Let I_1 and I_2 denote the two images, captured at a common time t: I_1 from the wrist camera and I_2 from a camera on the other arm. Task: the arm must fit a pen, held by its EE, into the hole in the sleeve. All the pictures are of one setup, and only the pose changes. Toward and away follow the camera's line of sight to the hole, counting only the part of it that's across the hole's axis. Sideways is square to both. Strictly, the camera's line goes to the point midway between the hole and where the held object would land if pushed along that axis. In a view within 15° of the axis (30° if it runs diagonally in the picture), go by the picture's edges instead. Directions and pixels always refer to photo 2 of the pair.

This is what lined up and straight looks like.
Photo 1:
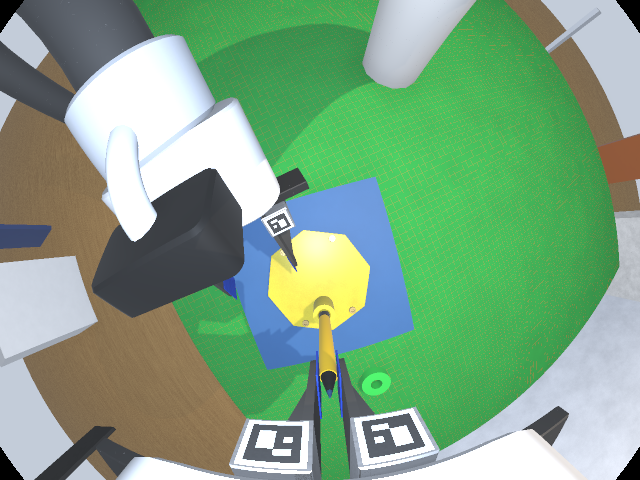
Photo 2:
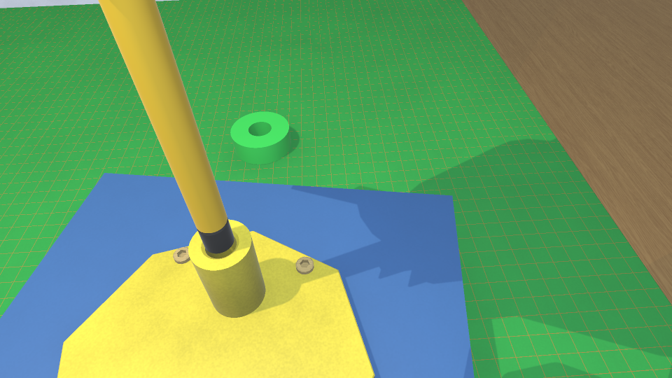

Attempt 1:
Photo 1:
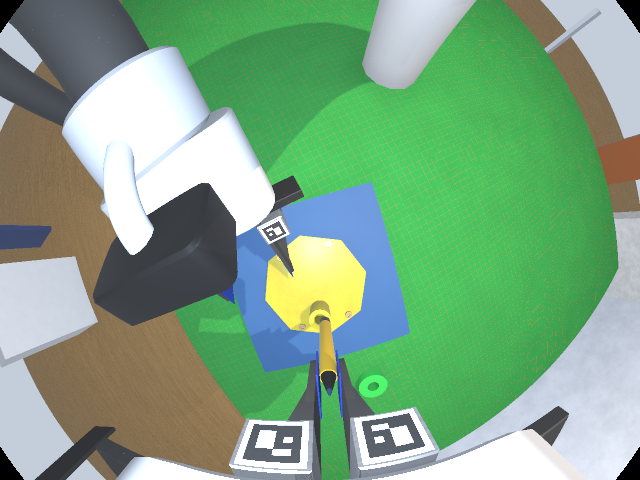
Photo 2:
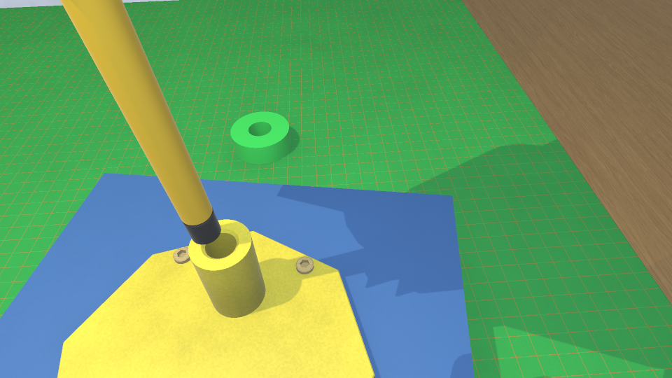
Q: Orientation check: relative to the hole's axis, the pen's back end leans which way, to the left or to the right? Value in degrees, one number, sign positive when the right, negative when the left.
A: -2
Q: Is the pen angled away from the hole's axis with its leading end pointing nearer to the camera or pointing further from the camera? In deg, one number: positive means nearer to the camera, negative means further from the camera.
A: -2
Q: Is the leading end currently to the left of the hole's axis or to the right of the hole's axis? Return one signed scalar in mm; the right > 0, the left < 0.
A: -2.4
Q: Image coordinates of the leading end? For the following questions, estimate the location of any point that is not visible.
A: (207, 233)
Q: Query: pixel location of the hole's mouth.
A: (220, 243)
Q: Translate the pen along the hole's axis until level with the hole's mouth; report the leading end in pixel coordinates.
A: (209, 239)
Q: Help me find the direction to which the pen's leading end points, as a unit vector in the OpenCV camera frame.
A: [0.03, 0.65, 0.76]

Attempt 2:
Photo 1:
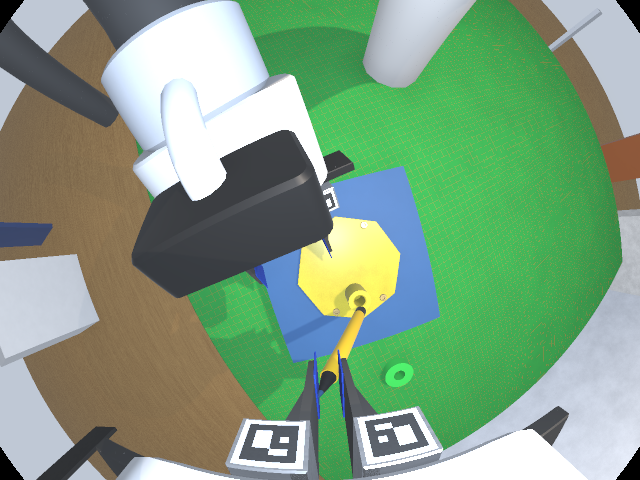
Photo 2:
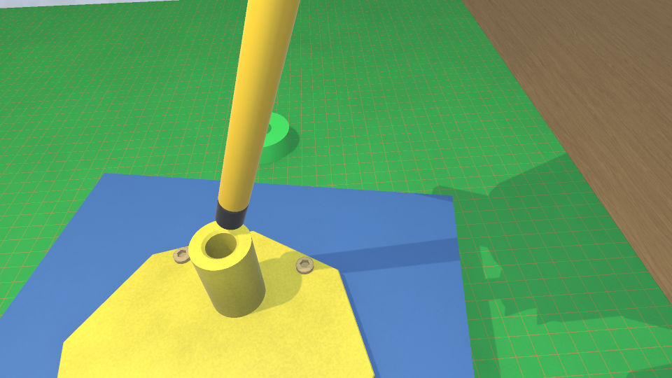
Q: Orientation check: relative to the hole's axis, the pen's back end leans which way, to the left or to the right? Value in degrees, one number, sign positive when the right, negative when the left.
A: 15
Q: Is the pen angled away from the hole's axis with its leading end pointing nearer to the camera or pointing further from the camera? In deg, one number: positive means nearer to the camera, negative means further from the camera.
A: -12
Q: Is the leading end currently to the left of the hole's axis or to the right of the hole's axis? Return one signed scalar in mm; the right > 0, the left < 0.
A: 4.8
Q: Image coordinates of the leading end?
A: (229, 219)
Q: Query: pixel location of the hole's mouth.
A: (220, 243)
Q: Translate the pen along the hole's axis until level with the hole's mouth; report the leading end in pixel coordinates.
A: (231, 225)
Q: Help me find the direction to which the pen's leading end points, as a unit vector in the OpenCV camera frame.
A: [-0.30, 0.60, 0.74]
